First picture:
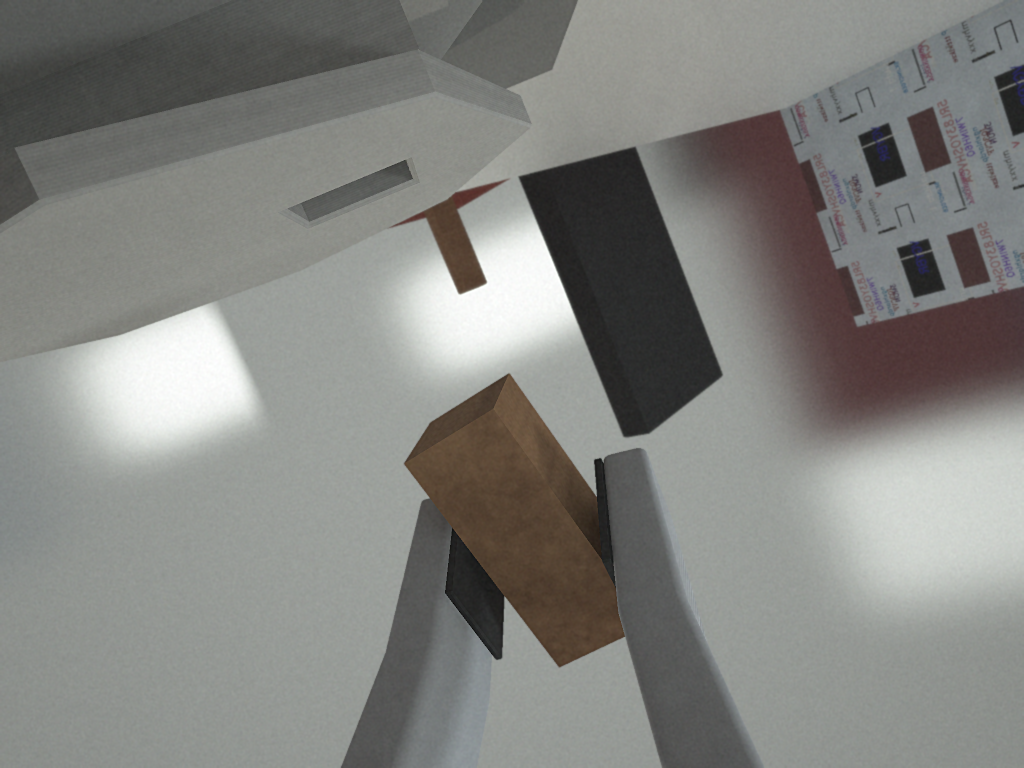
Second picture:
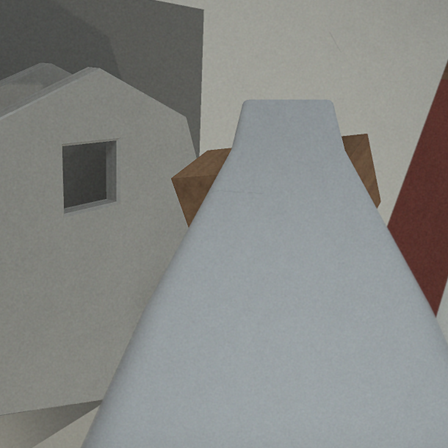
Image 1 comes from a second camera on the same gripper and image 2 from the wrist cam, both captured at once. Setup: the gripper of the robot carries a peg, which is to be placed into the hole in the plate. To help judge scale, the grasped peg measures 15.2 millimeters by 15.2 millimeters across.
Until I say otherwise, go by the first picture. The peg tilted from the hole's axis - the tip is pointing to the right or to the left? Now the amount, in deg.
left, 13°
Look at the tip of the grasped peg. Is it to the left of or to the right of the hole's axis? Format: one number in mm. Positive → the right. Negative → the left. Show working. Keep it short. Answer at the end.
Tip at x=458, y=416, hole at x=355, y=196
Gap along the axis ≈ 33.6 mm
Pushed straight in, it lands at x=363, y=194
Its miss has a component of 8.1 px to the right
Scale that way ≈ 7.31 px/mm
Offset = 8.1 / 7.31 = 1.1 mm
Answer: 1.1
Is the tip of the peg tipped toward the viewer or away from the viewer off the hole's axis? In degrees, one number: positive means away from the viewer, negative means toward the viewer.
-4
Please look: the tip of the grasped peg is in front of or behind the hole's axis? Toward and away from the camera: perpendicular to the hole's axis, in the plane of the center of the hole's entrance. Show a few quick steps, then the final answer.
The first picture: tip at x=458, y=416, hole at x=355, y=196
The second picture: tip at x=200, y=194, hole at x=93, y=176
Let g be the gap along the axis, d the offset away from the first picture's camera, and s the offset to the right in the first picture
s ≈ 1.1 mm
In the first picture it looks 33.2 mm out along the axis: 0.98 g + 0.19 d = 33.2
In the second picture it looks 23.0 mm out along the axis: 0.67 g + 0.72 d - 0.19 s = 23.0
Solving: g = 33.7 mm, d = 0.9 mm
Answer: behind
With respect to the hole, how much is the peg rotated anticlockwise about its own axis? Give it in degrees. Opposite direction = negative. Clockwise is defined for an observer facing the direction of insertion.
17
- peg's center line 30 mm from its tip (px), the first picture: x=573, y=573
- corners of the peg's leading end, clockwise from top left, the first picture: x=430, y=422, x=509, y=372, x=493, y=408, x=403, y=463
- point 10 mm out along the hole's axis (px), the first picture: x=384, y=264
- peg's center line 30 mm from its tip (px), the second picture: x=324, y=187
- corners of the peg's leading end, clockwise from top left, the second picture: x=170, y=178, x=207, y=150, x=226, y=208, x=193, y=241
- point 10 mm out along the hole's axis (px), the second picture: x=121, y=182
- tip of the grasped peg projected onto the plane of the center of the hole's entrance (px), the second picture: x=96, y=171
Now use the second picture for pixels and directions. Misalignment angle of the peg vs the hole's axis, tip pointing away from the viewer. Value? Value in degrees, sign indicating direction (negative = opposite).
0
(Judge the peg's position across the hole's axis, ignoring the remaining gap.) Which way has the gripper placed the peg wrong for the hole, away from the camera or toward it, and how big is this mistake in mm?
Away from the camera, 0.7 mm.
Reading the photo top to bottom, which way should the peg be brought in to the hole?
Toward the bottom
